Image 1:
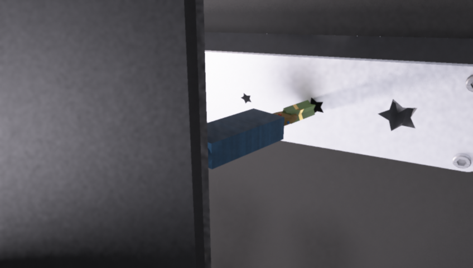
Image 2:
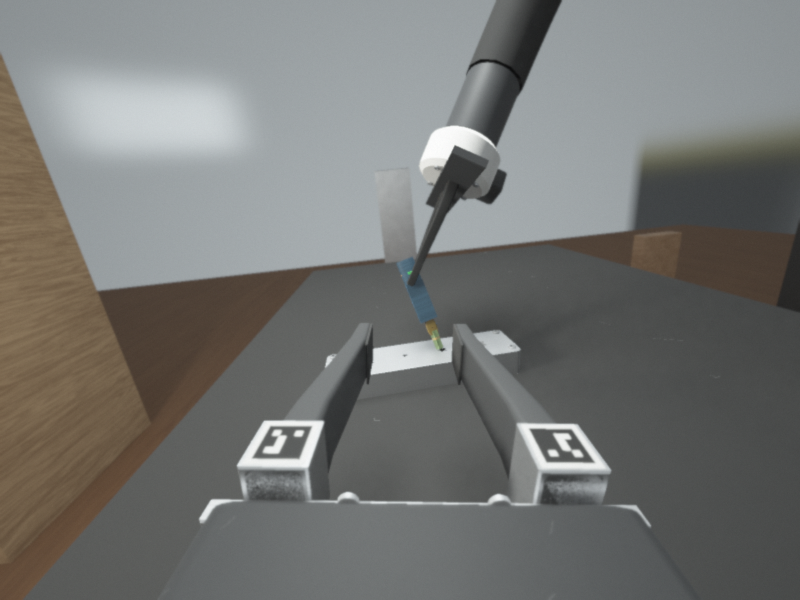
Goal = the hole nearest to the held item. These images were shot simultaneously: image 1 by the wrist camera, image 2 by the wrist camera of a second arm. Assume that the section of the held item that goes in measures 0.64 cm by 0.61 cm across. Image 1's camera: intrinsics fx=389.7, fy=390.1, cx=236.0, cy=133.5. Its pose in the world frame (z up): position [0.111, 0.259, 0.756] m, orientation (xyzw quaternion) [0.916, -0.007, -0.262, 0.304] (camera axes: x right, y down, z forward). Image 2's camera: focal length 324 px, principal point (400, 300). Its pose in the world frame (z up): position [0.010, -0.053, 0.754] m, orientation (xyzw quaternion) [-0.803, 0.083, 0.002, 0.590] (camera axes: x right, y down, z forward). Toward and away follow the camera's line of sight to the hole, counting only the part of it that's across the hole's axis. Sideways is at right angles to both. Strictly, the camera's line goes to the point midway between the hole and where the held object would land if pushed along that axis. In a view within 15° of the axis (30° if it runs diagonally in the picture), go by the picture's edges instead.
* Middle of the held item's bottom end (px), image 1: (309, 108)
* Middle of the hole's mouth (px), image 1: (315, 106)
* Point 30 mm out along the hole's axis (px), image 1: (284, 152)
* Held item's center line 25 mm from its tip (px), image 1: (267, 123)
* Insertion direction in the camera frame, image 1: [0.48, -0.56, 0.68]
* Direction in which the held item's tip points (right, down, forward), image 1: [0.70, -0.25, 0.66]
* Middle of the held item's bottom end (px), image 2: (440, 348)
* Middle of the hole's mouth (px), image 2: (442, 349)
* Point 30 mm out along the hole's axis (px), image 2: (439, 315)
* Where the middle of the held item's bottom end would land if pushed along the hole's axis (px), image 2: (440, 350)
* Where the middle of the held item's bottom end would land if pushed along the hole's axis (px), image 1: (311, 106)
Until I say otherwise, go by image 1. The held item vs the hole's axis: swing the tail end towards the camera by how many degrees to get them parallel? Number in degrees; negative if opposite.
-7
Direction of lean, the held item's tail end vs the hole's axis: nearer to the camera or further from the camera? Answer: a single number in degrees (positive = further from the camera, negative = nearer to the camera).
-7
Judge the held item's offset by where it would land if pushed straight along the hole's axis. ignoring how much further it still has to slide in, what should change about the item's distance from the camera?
make it closer
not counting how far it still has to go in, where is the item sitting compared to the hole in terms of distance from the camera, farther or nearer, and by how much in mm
farther, 0.9 mm
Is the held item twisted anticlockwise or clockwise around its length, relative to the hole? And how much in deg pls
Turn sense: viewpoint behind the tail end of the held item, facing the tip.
0°
